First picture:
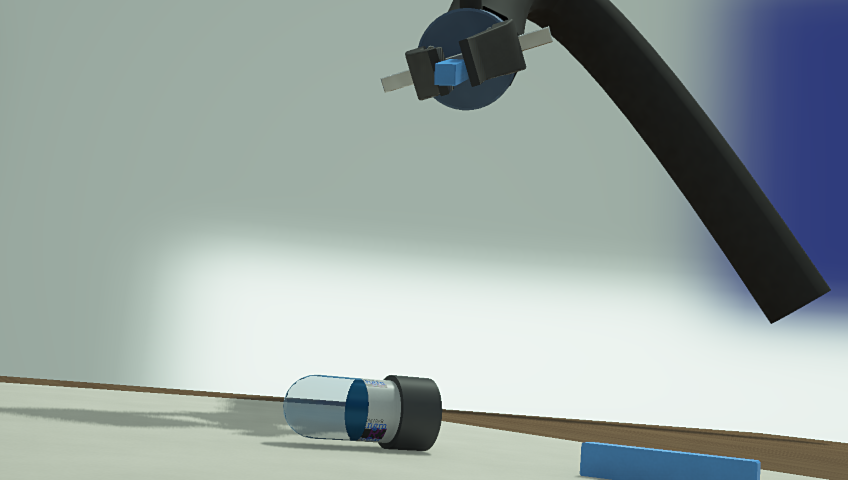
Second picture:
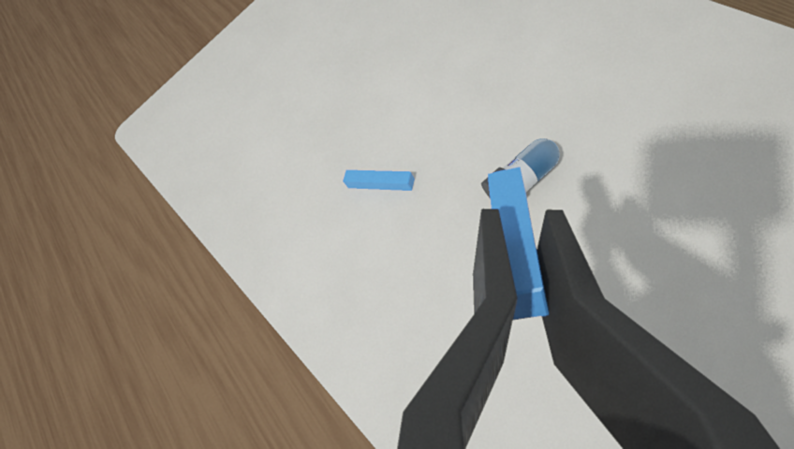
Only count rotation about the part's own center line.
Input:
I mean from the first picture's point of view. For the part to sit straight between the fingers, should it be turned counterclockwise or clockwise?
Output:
counterclockwise
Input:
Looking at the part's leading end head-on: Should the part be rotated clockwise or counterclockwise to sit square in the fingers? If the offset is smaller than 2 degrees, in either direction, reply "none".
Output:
counterclockwise
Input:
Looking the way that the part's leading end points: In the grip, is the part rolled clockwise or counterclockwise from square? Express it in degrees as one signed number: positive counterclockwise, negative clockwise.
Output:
+19
